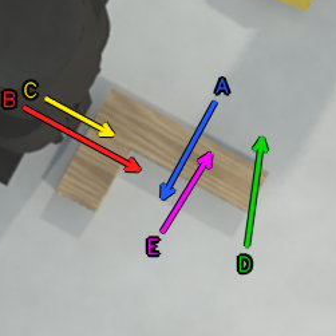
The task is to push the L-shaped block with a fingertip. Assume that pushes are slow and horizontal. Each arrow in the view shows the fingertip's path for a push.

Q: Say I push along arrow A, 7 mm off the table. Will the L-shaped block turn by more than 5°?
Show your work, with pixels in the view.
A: The push goes from (214, 102) to (163, 197).
In the view, it goes mostly down.
The center of mass is at (154, 156).
The push's line passes right of the center of mass.
Pushing down, right of the center of mass, turns it clockwise.
Answer: Yes
